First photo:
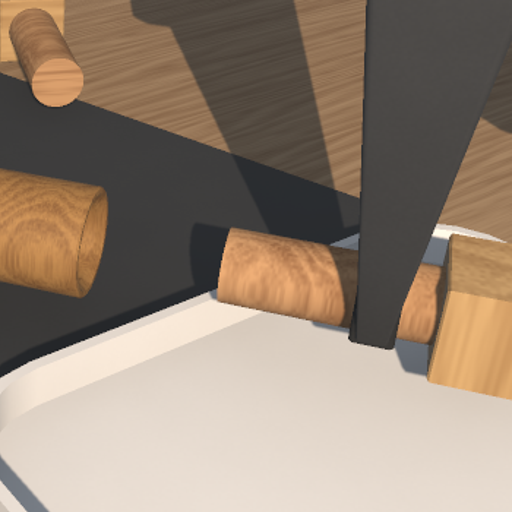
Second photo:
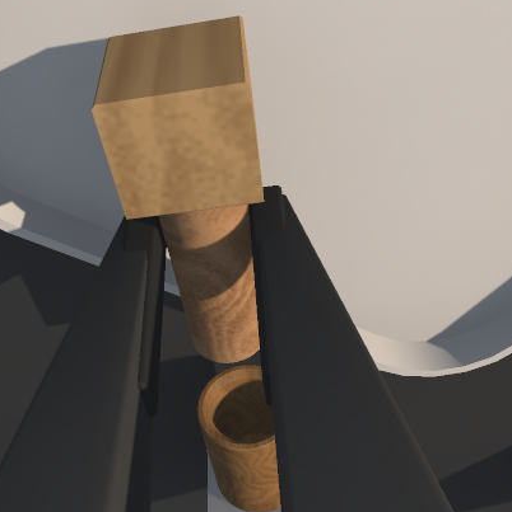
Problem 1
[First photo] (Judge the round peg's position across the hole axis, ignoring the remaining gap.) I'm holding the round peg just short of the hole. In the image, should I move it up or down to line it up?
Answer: down
